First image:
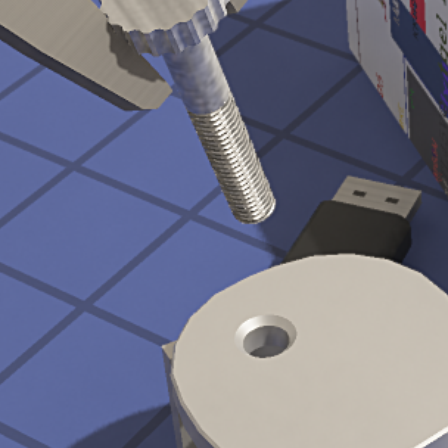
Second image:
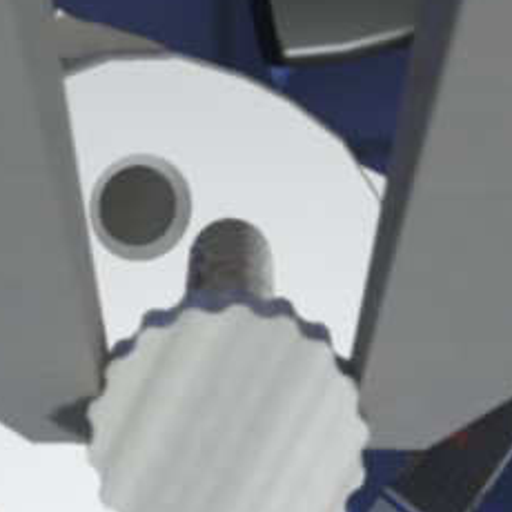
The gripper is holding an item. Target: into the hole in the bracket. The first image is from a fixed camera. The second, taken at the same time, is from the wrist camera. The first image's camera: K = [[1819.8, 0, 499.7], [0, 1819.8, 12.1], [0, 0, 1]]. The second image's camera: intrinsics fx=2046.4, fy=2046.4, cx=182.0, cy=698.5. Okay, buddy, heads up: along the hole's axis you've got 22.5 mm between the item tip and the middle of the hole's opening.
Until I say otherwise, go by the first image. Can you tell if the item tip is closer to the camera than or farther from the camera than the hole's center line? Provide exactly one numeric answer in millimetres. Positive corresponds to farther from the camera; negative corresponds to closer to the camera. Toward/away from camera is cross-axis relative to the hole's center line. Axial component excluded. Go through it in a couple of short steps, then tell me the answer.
The first image: tip at (253, 206), hole at (265, 336)
The second image: tip at (230, 258), hole at (140, 208)
Let g be the gap along the axis, d the offset away from the first image's camera, and s the offset to the right in the first image
s ≈ 0.3 mm
In the first image it looks 16.9 mm out along the axis: 0.73 g + 0.68 d = 16.9
In the second image it looks -0.5 mm across the axis (down is positive): -0.97 d + 0.24 s = -0.5
Solving: g = 22.6 mm, d = 0.6 mm
So: 0.6
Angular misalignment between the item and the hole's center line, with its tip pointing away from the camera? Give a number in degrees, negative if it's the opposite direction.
14
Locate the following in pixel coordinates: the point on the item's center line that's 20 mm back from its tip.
(214, 113)
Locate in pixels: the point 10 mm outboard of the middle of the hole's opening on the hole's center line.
(259, 281)
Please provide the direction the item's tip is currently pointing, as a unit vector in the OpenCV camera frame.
[0.14, 0.65, 0.74]
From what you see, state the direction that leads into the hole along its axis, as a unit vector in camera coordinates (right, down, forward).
[0.01, 0.84, 0.55]
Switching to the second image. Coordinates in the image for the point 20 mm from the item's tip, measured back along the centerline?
(229, 328)
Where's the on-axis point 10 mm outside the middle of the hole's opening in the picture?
(174, 230)
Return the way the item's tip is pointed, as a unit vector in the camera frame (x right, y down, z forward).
[0.03, -0.41, 0.91]
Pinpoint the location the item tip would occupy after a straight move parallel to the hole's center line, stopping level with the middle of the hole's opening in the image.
(148, 205)
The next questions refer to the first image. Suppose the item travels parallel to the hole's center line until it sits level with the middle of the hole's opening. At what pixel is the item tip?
(267, 332)
